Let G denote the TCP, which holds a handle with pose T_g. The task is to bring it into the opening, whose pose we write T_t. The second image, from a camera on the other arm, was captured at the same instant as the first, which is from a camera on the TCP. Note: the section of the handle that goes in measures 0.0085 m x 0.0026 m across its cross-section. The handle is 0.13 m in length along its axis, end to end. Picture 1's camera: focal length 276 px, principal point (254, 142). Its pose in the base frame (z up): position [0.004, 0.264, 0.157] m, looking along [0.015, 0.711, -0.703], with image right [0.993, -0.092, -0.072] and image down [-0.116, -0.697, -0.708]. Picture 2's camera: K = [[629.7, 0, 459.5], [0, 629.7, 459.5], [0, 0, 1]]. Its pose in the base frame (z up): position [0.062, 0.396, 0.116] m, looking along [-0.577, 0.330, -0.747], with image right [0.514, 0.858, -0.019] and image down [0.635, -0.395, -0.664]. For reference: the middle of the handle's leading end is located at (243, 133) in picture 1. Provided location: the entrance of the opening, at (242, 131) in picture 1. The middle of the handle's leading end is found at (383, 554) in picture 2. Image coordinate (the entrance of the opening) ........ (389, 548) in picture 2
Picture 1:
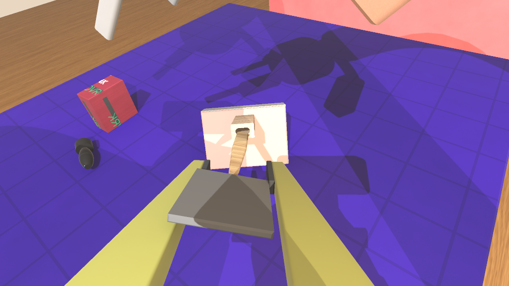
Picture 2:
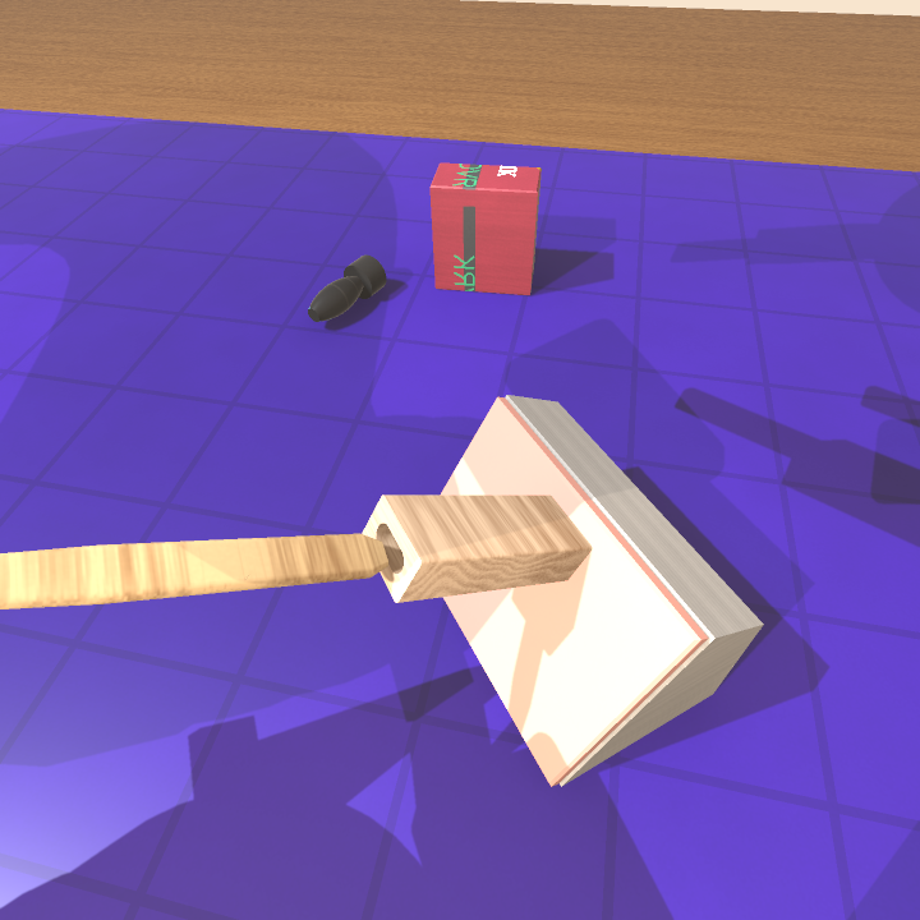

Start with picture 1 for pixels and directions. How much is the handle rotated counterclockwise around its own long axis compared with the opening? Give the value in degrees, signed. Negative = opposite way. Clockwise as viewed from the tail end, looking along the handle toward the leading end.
-15
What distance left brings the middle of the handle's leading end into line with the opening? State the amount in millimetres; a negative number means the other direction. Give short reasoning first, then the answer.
Leading end at (243, 133), opening at (242, 131)
Gap along the axis ≈ 0.8 mm
Pushed straight in, it lands at (243, 132)
Its miss has a component of 0.4 px right
Scale that way ≈ 1.36 px/mm
Offset = 0.4 / 1.36 = 0.3 mm
Answer: 0.3
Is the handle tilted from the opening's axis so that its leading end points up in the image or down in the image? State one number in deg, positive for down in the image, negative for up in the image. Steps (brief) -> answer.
Leading end at (243, 133)
50 mm back along its center line: (238, 151)
If it were straight, that would be at (238, 151)
The difference has a component of 0.0 px up in the image
At about 1.72 px/mm, that's 0.0 / 1.72 = 0.0 mm
Its tail end leans asin(0.0 / 50) = 0° that way
Answer: 0
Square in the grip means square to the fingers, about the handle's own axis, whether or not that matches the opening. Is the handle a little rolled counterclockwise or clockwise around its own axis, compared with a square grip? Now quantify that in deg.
Clockwise, 9°
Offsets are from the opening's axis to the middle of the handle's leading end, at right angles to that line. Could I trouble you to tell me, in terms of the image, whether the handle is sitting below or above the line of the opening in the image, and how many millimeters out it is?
Below, 1.4 mm
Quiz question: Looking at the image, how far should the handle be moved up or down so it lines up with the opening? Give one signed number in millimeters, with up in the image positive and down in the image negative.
+1.4 mm
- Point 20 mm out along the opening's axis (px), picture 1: (241, 136)
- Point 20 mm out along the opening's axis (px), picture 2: (285, 554)
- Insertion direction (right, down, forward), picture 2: [0.77, 0.04, 0.64]
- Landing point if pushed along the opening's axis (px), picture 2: (387, 553)
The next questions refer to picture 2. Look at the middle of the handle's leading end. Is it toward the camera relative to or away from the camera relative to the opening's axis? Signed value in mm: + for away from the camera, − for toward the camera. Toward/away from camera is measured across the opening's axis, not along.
1.0
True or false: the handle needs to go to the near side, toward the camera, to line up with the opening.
True
